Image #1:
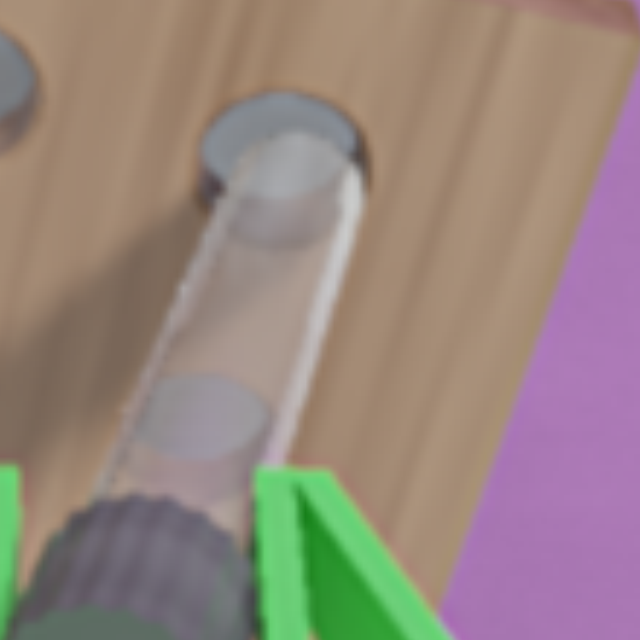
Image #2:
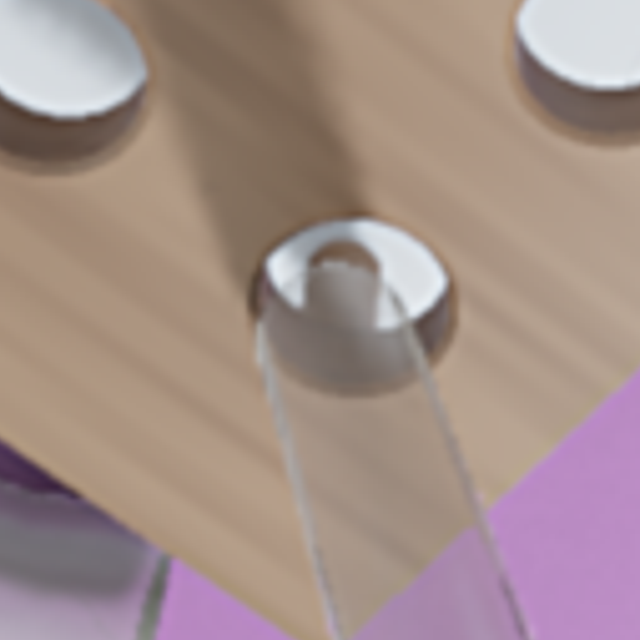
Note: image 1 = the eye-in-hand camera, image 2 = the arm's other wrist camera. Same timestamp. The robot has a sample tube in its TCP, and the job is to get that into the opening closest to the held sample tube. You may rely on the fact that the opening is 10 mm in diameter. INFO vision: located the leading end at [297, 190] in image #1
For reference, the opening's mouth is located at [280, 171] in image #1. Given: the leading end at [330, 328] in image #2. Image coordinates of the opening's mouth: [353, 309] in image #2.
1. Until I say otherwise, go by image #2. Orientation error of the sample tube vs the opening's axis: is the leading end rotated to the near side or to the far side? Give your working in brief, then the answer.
Leading end at [330, 328]
20 mm back along its center line: [396, 530]
If it were straight, that would be at [301, 565]
The difference has a component of 37.9 px to the near side
At about 18.12 px/mm, that's 37.9 / 18.12 = 2.1 mm
Its back end leans asin(2.1 / 20) = 6° that way, so its leading end points to the far side
Answer: far side

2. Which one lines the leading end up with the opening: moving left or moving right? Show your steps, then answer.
Leading end at [330, 328], opening at [353, 309]
Gap along the axis ≈ 1.0 mm
Pushed straight in, it lands at [331, 318]
Its miss has a component of 20.4 px left
Scale that way ≈ 19.28 px/mm
Offset = 20.4 / 19.28 = 1.1 mm
Answer: right

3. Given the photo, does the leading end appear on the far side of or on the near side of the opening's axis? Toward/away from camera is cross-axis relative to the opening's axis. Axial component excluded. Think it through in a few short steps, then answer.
Image #2: leading end at [330, 328], opening at [353, 309]
Image #1: leading end at [297, 190], opening at [280, 171]
Let g be the gap along the axis, d the offset away from image #2's camera, and s the offset to the right in image #2
s ≈ -1.1 mm
In image #2 it looks 1.1 mm out along the axis: 0.53 g + 0.85 d + 0.01 s = 1.1
In image #1 it looks 1.2 mm out along the axis: 0.47 g - 0.23 d - 0.85 s = 1.2
Solving: g = 0.9 mm, d = 0.7 mm
Answer: far side

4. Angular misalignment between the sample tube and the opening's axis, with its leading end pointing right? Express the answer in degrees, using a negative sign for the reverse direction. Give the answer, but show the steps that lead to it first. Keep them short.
Leading end at [330, 328]
20 mm back along its center line: [396, 530]
If it were straight, that would be at [301, 565]
The difference has a component of 90.1 px right
At about 22.22 px/mm, that's 90.1 / 22.22 = 4.1 mm
Its back end leans asin(4.1 / 20) = 12° that way, so its leading end points left
Answer: -12
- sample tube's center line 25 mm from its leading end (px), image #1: [239, 346]
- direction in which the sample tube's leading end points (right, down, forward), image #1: [0.17, -0.36, 0.92]
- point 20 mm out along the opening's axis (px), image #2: [327, 543]
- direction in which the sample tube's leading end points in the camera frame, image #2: [-0.21, -0.35, 0.91]
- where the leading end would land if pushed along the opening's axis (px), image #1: [296, 183]

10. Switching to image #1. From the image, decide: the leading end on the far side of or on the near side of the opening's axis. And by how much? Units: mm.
far side, 0.9 mm

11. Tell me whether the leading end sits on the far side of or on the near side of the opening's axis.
far side
